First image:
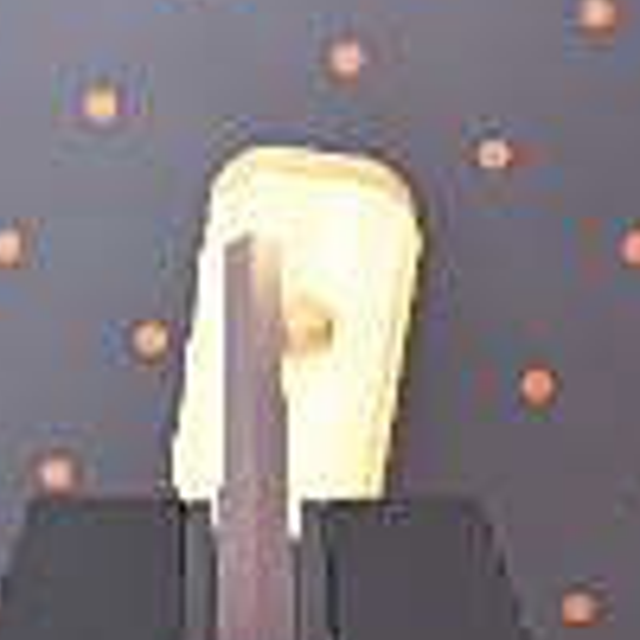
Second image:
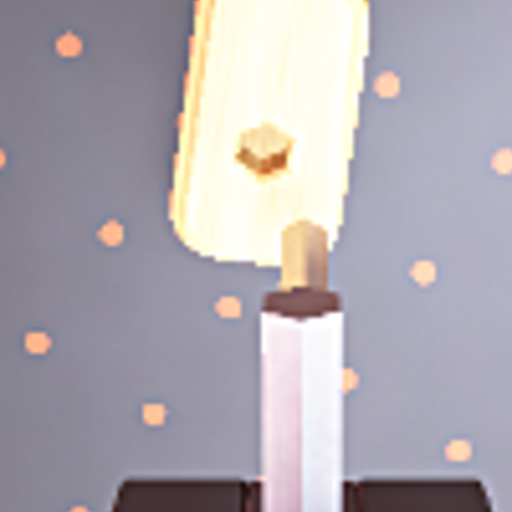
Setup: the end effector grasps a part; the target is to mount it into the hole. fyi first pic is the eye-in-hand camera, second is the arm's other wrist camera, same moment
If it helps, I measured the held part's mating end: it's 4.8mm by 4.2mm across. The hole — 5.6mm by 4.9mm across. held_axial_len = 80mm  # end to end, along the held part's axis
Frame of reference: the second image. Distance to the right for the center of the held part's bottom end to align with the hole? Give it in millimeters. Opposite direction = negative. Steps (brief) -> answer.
Tip at (304, 240), hole at (262, 151)
Gap along the axis ≈ 3.9 mm
Pushed straight in, it lands at (304, 225)
Its miss has a component of 44.1 px to the right
Scale that way ≈ 10.51 px/mm
Offset = 44.1 / 10.51 = 4.2 mm
Final answer: -4.2
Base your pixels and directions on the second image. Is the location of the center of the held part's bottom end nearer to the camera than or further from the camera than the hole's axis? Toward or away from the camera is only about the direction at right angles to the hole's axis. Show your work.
The second image: tip at (304, 240), hole at (262, 151)
The first image: tip at (253, 257), hole at (303, 330)
Let g be the gap along the axis, d the offset away from the second image's camera, and s the offset to the right in the second image
s ≈ 4.2 mm
In the second image it looks 8.0 mm out along the axis: 0.33 g + 0.94 d - 0.03 s = 8.0
In the first image it looks -5.6 mm out along the axis: 0.37 g - 0.92 d - 0.08 s = -5.6
Solving: g = 3.9 mm, d = 7.3 mm
Final answer: further
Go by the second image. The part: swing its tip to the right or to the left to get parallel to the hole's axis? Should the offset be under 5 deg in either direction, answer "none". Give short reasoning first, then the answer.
Tip at (304, 240)
30 mm back along its center line: (303, 381)
If it were straight, that would be at (303, 380)
The difference has a component of 0.0 px to the left
At about 12.6 px/mm, that's 0.0 / 12.6 = 0.0 mm
Its back end leans asin(0.0 / 30) = 0° that way
Final answer: none
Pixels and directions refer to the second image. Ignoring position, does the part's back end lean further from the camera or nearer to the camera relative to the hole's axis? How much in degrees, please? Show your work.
If it were straight, the part would be seen about 22° from end-on
It's seen about 22° from end-on
Its back end leans 22 - 22 = 0°
Final answer: 0 deg
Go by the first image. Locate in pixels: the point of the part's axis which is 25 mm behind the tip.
(253, 391)
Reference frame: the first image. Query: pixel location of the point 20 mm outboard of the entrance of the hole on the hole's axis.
(310, 439)
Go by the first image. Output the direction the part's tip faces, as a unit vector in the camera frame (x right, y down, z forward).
[0.00, -0.18, 0.98]
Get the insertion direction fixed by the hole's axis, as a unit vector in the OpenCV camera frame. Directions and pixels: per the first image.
[0.00, -0.18, 0.98]
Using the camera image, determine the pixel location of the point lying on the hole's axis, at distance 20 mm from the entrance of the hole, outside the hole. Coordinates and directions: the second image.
(257, 229)
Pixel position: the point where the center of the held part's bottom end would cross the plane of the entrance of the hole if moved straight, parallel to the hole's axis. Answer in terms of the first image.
(252, 239)
